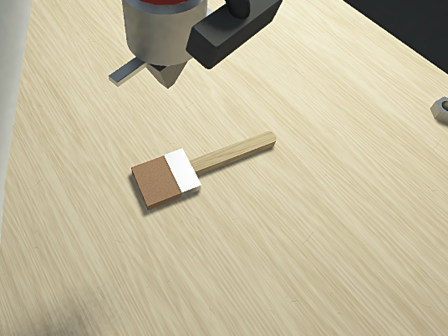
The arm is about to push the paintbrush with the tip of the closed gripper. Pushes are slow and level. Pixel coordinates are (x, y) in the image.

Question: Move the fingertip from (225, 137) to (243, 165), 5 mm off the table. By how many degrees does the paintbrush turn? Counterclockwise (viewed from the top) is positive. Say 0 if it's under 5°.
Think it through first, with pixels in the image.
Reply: In the image, it goes mostly down.
The center of mass is at (192, 168).
The push's line passes right of the center of mass.
Pushing down, right of the center of mass, turns it clockwise.
Answer: -21
